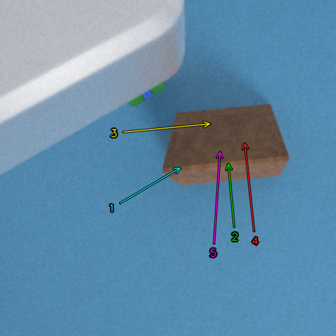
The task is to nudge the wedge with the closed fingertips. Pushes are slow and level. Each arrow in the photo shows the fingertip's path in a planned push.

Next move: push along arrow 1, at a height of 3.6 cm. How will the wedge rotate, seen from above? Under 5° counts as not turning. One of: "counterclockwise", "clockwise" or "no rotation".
no rotation
